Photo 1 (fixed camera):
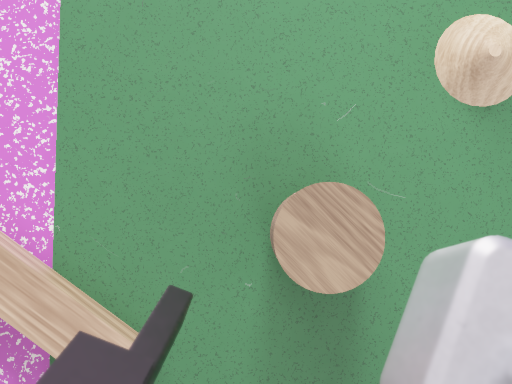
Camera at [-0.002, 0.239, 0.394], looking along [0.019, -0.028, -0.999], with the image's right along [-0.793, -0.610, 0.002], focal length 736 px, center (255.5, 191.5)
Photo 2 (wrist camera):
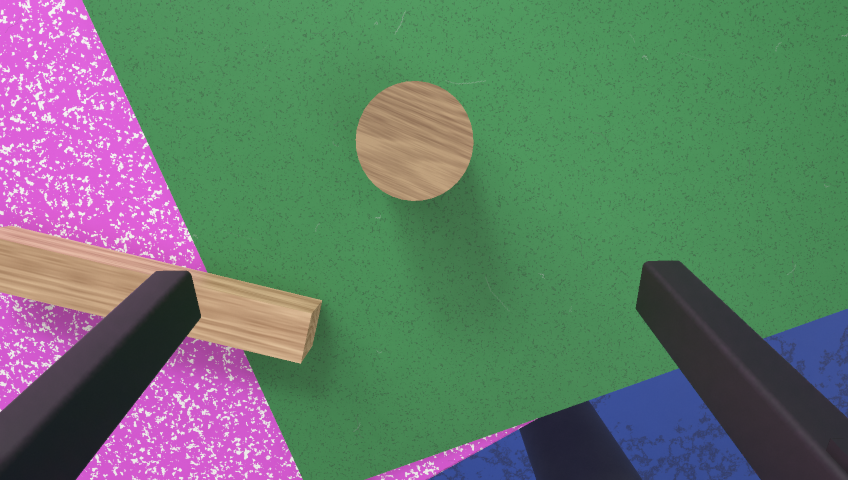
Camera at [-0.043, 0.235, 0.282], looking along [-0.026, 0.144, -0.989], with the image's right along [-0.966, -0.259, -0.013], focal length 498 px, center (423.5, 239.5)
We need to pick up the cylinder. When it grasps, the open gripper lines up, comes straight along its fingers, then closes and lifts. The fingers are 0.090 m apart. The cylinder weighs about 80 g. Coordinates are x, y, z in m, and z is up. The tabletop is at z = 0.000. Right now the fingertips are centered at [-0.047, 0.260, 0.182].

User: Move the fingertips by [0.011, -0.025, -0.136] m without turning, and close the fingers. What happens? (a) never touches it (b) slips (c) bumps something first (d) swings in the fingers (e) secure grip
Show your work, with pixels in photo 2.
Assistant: Open fingertips: [318, 164] and [511, 159]
Their height above the table: 0.046 m
Way in: clear.
The fingers overlap it by 0.026 m from their tips.
Width at the pads: 0.047 m
Once gripped, the pads press on it about 10° from head-on.
Weight: about 80 g
Center of mass: [416, 145]
The pads can hold that.
Answer: e
